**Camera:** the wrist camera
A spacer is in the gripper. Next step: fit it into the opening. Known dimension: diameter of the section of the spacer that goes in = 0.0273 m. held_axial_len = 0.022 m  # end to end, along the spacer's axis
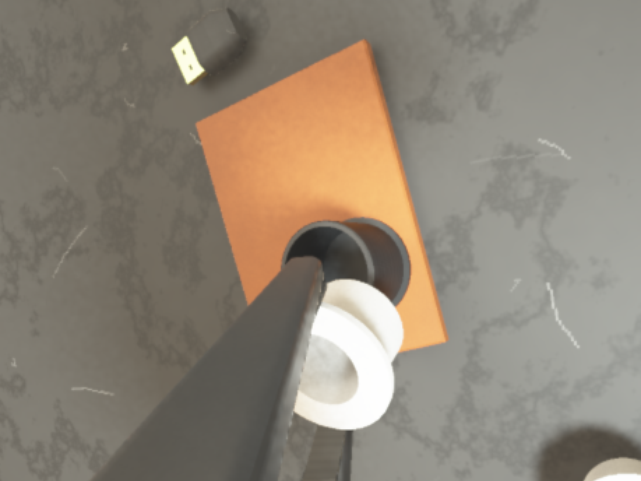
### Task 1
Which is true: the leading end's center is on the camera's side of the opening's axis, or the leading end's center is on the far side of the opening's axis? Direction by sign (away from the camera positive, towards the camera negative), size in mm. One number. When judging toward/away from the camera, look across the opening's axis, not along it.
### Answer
-9
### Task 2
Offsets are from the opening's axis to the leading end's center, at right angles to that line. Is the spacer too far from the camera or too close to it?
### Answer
Too close to the camera, by 9 mm.
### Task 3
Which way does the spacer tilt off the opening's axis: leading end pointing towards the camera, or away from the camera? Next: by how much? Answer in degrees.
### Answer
towards, 7.3 degrees
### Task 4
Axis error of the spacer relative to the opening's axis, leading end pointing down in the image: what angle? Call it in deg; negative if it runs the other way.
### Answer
-20.8
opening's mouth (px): (325, 274)
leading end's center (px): (356, 324)
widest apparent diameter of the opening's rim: 95 px
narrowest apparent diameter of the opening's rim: 83 px
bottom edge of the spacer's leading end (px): (376, 364)
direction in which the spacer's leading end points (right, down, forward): [0.34, -0.50, 0.79]
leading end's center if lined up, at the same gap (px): (314, 275)
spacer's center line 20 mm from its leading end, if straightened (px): (320, 337)
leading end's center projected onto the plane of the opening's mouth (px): (365, 320)
